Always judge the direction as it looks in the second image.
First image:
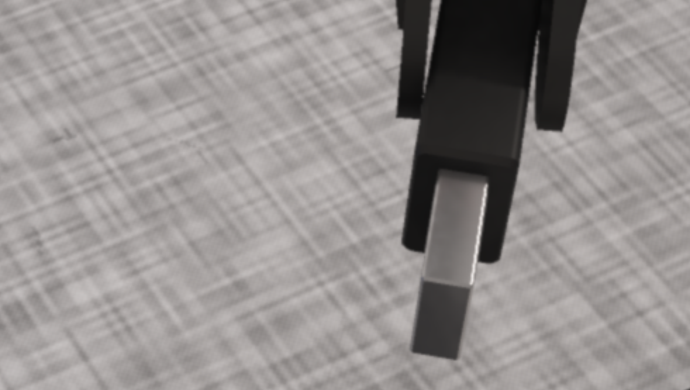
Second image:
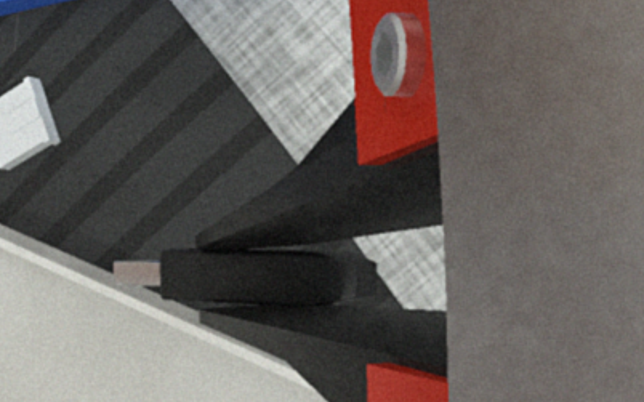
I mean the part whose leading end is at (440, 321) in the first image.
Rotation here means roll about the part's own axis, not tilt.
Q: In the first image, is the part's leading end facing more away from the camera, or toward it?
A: Toward

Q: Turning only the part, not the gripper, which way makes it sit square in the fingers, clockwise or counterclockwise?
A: Clockwise
